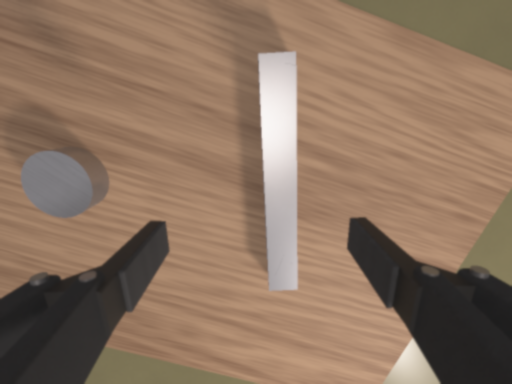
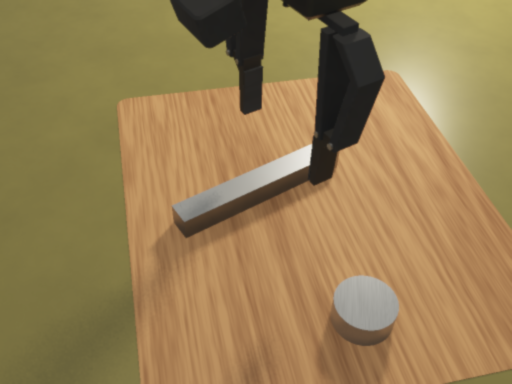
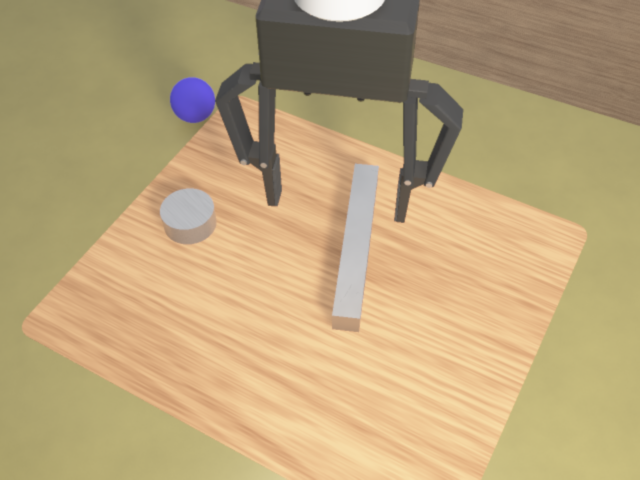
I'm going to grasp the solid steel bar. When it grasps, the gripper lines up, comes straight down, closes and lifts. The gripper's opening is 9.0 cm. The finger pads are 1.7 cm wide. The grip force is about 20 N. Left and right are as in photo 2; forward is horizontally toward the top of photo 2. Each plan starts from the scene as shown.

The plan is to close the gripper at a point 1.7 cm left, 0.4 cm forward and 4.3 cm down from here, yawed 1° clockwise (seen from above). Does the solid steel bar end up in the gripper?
No.

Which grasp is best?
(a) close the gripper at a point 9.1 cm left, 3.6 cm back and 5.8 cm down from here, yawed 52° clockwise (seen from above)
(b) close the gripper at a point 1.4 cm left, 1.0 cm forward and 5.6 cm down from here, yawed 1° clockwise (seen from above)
(b)

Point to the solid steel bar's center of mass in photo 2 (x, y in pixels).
(259, 185)

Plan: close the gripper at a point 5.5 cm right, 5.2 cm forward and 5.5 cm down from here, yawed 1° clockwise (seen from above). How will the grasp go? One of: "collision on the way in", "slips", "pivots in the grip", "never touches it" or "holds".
pivots in the grip

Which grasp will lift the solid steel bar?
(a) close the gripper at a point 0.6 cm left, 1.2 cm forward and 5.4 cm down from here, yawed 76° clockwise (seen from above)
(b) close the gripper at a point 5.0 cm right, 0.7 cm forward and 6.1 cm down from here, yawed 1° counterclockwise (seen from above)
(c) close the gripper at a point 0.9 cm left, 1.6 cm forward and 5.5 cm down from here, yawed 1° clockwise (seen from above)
(c)

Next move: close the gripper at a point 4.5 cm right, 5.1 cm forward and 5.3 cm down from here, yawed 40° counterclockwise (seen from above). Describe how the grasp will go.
It swings in the fingers, since they grip too far from its center of mass.

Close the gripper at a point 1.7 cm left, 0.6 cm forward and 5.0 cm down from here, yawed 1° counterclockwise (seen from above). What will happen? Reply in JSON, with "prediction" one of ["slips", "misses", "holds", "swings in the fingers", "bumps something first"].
{"prediction": "holds"}

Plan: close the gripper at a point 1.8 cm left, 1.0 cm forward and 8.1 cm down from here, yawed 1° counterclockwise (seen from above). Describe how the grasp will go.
A finger hits the table on the way in.

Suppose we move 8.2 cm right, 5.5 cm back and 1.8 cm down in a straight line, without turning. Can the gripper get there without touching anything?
Yes.
